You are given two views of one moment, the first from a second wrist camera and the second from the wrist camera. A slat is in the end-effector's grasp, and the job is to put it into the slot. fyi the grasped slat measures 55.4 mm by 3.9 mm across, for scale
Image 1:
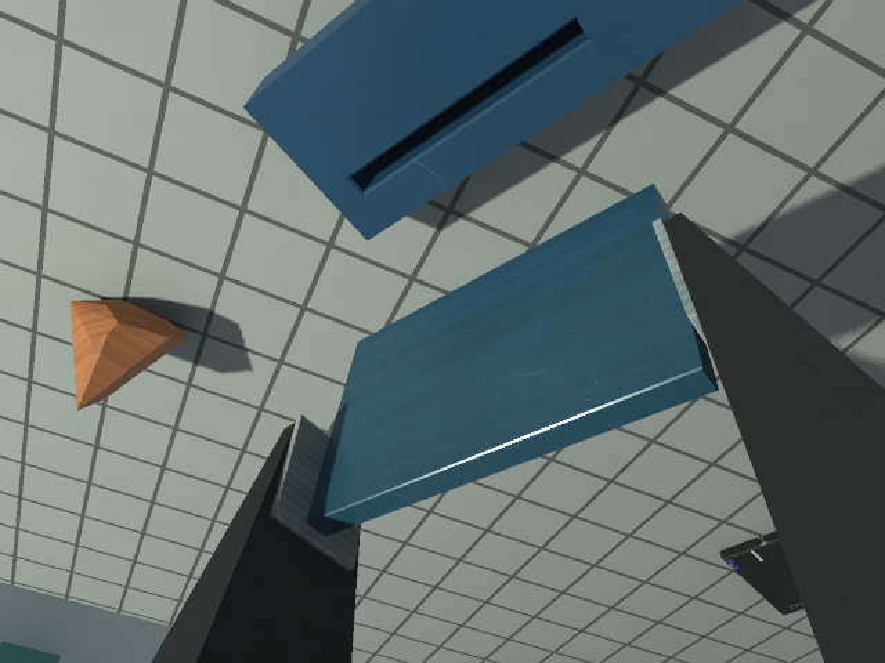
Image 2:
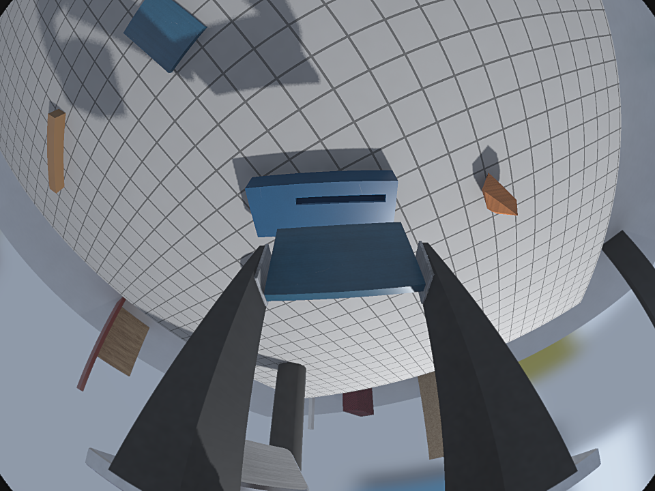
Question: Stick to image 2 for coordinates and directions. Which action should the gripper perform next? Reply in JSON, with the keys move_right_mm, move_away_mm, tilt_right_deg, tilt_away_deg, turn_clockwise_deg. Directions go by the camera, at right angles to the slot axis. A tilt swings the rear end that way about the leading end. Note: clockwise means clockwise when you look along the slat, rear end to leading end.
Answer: {"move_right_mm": 1.3, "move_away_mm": 11.0, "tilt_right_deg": -2, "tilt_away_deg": -1, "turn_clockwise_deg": 0}
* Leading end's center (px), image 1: (495, 279)
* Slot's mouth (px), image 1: (460, 114)
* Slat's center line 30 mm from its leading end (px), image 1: (486, 420)
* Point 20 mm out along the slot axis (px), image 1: (455, 159)
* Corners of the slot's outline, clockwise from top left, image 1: (350, 178), (576, 19), (588, 40), (363, 193)
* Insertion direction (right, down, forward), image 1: [0.06, -0.64, 0.76]
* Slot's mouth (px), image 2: (340, 199)
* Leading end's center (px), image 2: (339, 228)
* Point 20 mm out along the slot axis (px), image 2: (341, 217)
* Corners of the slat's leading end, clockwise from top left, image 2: (277, 228), (400, 221), (399, 228), (278, 235)
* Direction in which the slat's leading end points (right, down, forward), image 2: [-0.02, -0.65, 0.76]
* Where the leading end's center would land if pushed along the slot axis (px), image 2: (337, 183)
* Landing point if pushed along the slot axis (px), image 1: (496, 152)
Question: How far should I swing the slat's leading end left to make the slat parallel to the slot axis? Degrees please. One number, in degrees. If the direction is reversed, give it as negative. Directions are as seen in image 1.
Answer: +2
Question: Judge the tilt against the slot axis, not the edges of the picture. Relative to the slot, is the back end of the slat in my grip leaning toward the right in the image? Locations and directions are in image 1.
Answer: No
